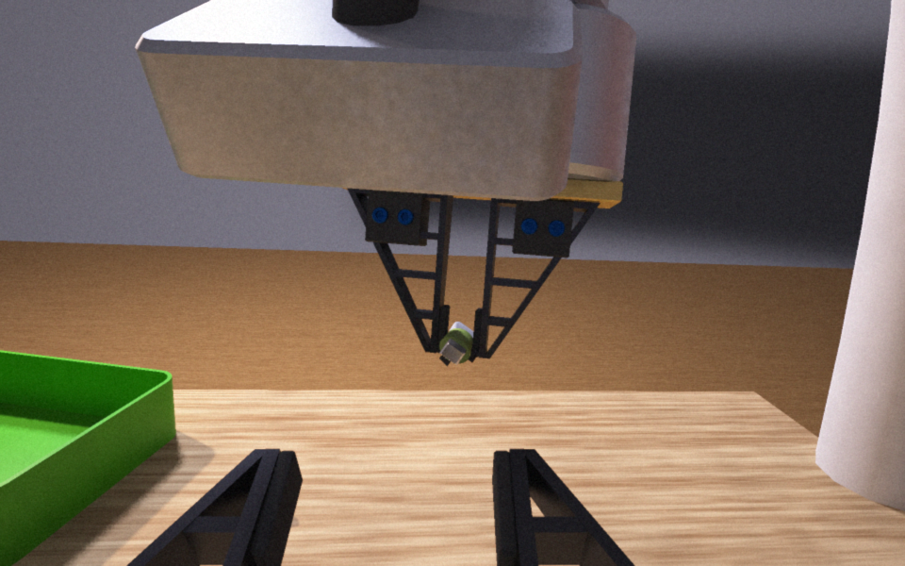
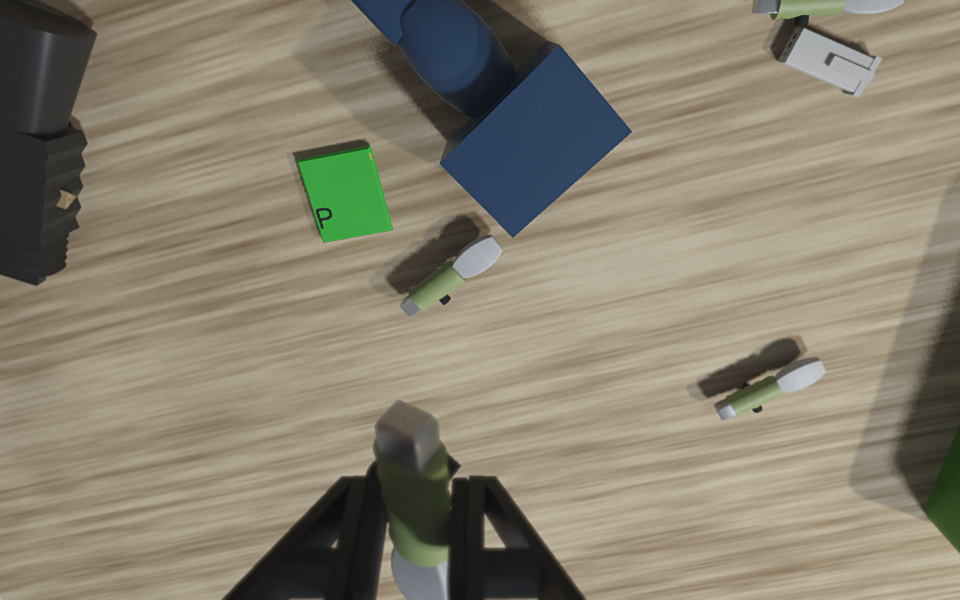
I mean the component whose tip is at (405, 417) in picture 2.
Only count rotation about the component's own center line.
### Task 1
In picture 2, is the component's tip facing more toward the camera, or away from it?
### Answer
Toward
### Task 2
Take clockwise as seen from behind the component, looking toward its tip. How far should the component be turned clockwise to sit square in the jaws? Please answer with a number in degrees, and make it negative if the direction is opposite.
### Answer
30
